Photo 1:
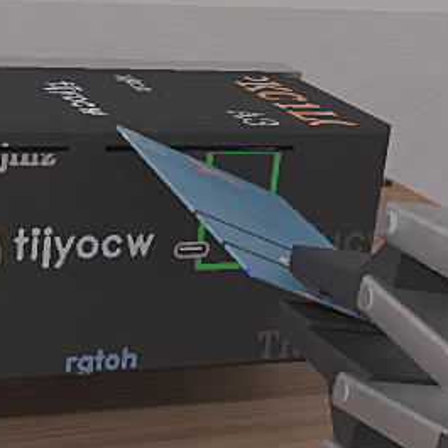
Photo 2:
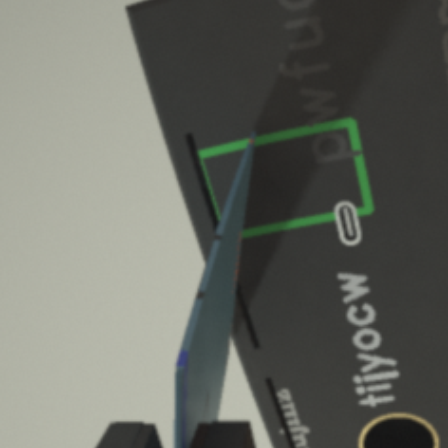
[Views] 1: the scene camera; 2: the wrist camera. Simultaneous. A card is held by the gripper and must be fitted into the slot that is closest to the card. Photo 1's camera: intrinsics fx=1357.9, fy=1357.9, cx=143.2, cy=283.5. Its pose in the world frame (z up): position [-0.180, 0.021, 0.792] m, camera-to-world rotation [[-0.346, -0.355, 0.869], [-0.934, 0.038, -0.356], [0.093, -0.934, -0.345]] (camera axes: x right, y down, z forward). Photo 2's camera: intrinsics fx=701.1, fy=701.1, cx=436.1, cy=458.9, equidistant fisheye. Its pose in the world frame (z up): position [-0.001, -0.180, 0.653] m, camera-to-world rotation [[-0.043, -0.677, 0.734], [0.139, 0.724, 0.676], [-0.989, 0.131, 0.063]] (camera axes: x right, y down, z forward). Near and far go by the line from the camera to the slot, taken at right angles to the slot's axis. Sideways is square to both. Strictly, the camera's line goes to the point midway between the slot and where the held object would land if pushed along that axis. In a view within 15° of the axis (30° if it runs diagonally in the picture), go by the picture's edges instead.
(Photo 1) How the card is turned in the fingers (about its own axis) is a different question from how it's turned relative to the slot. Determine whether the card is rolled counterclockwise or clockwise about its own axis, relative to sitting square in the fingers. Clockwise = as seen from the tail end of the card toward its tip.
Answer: Clockwise
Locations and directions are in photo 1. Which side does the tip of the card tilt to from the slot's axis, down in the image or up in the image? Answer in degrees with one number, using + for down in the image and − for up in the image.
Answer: -6
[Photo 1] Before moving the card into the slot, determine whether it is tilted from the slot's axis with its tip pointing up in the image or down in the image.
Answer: Up
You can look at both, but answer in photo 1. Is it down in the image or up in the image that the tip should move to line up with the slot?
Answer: Up
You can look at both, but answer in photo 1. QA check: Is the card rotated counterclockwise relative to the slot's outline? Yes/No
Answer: No
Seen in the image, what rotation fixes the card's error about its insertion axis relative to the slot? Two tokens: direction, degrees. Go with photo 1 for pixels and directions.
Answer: anticlockwise 22
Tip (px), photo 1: x=201, y=163
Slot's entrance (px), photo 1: x=203, y=149
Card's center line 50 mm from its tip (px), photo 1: x=279, y=242
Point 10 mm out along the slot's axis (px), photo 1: x=218, y=159
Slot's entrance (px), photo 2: x=223, y=247
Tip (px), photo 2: x=238, y=249
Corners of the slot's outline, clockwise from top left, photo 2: x=186, y=138, x=192, y=137, x=259, y=343, x=253, y=344
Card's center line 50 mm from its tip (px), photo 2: x=208, y=380
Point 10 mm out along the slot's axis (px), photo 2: x=213, y=268
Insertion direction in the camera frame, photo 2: [-0.04, -0.68, 0.73]
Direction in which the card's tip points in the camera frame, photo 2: [-0.14, -0.66, 0.74]
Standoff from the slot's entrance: 1.1 mm
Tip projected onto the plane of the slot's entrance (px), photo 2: x=239, y=247
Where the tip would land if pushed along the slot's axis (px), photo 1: x=199, y=161
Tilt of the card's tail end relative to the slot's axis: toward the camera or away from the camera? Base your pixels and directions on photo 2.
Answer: Toward
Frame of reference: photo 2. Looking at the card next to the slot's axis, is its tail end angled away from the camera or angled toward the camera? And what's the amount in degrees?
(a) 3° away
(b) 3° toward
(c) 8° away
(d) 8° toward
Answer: b
